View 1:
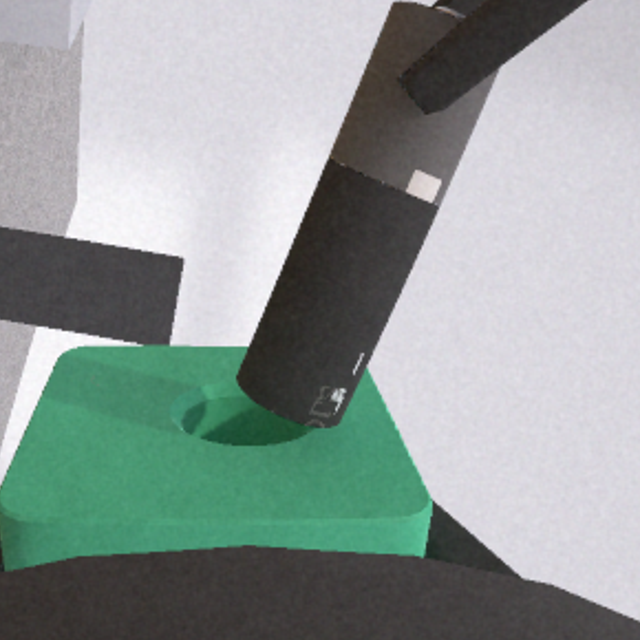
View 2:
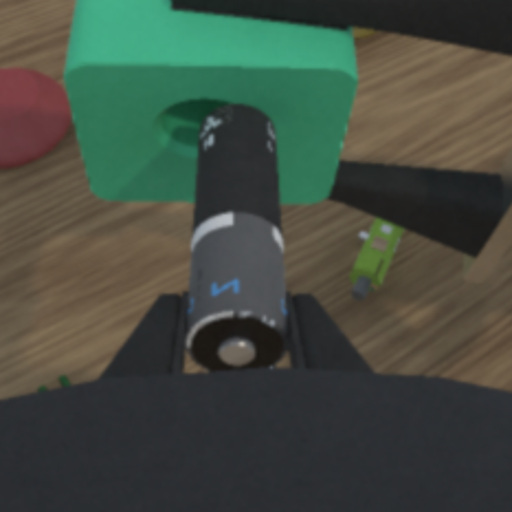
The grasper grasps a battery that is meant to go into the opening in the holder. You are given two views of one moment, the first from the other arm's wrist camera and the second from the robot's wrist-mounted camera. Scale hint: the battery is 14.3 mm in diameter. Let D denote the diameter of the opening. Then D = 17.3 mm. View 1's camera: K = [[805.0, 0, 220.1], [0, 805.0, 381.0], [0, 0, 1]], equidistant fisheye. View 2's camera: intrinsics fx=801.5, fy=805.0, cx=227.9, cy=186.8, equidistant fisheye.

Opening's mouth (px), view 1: (245, 411)
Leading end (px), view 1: (287, 400)
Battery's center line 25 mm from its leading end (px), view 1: (368, 217)
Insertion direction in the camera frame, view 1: [-0.02, 0.92, 0.39]
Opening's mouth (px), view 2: (205, 130)
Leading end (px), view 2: (237, 134)
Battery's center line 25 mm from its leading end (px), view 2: (237, 226)
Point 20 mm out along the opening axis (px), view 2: (203, 222)
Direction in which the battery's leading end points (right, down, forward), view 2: [0.01, -0.63, 0.77]
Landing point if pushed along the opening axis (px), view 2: (237, 116)
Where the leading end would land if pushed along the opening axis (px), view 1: (286, 430)
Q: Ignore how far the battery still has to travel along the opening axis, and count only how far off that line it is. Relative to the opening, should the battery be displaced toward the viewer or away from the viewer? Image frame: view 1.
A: Away from the viewer
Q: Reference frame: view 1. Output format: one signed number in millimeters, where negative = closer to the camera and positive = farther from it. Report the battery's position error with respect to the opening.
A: -5.5
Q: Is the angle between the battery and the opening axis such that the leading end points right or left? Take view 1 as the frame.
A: Left
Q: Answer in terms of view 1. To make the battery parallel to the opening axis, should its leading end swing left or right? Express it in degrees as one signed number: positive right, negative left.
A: +20
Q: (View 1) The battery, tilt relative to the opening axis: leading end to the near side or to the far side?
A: Near side
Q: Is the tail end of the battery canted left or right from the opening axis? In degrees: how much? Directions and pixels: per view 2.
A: 1 deg left
